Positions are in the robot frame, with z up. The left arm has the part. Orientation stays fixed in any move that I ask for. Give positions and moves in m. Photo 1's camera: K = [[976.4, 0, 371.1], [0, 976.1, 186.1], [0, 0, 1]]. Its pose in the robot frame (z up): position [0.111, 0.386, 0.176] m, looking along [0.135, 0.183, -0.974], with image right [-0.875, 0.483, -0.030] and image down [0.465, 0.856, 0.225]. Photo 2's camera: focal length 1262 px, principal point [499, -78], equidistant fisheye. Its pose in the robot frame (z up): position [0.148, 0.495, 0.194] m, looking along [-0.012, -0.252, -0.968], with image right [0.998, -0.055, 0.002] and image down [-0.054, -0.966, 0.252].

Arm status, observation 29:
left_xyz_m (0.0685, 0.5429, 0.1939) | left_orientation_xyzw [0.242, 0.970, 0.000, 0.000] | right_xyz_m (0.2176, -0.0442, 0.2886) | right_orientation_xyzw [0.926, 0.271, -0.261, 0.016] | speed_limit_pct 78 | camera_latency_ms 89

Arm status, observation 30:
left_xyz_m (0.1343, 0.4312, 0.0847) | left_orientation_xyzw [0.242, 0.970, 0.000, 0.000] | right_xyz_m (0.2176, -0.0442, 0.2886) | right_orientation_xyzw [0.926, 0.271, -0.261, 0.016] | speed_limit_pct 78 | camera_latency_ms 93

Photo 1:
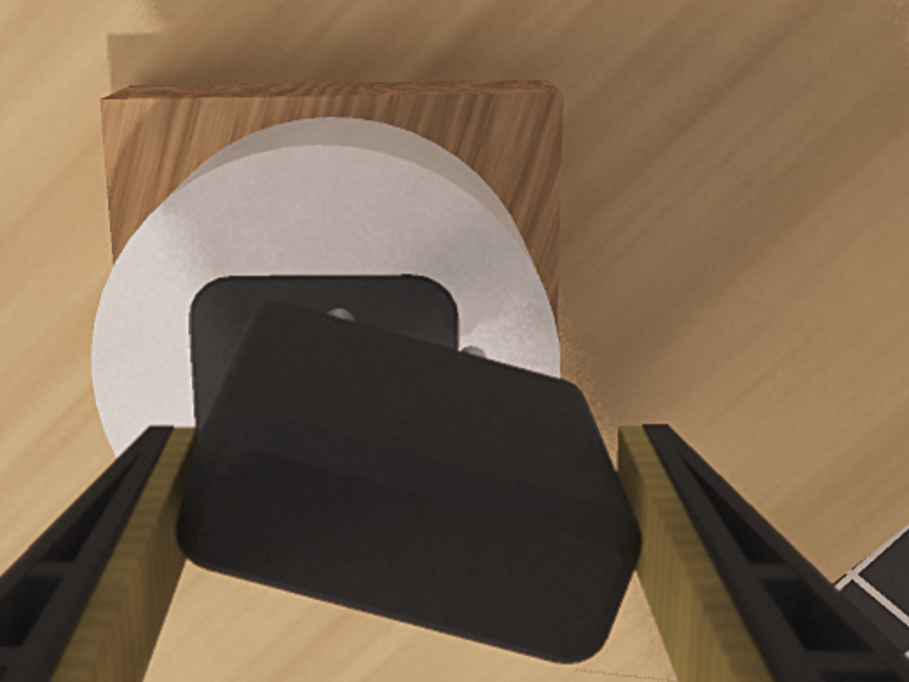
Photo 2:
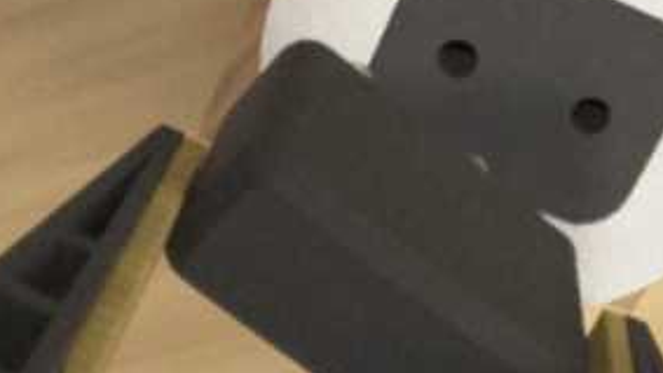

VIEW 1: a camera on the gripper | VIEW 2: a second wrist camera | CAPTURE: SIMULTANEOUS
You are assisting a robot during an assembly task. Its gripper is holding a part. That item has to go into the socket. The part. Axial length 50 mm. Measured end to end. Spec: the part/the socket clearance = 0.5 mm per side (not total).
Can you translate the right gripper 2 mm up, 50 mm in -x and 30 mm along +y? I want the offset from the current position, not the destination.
(-0.0500, 0.0300, 0.0020)

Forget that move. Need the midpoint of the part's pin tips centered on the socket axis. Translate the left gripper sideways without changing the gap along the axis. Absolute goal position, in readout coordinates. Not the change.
(0.1485, 0.4327, 0.0847)
